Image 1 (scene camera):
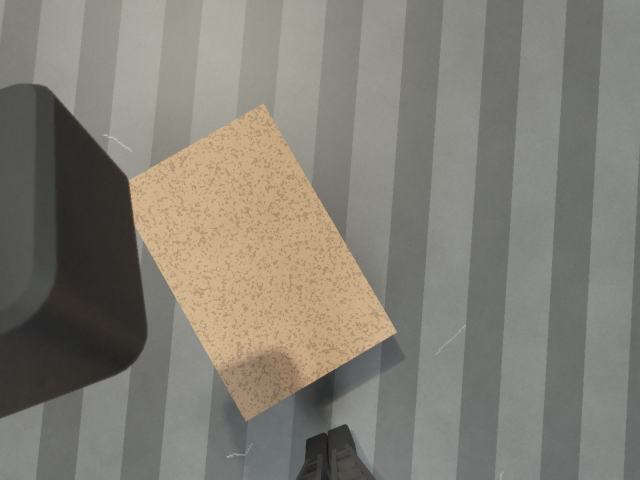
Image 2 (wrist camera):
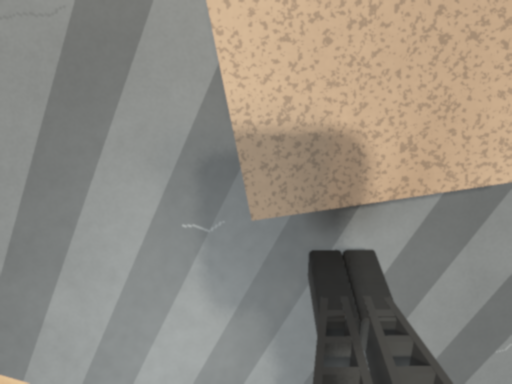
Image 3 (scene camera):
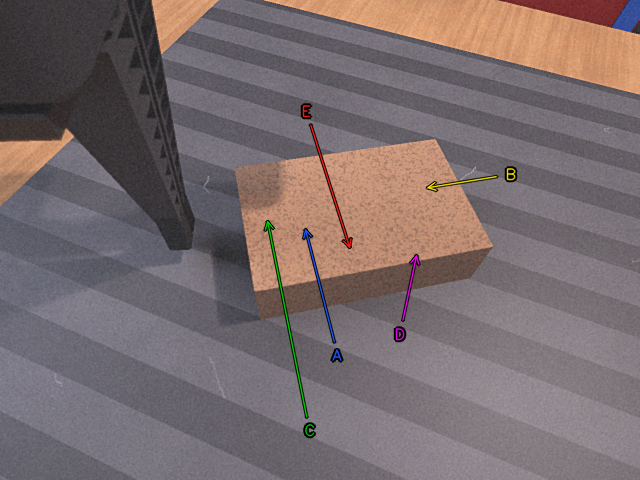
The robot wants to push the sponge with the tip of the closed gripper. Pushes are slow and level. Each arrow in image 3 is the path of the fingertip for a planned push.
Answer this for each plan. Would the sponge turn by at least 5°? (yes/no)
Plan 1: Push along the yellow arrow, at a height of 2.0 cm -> no
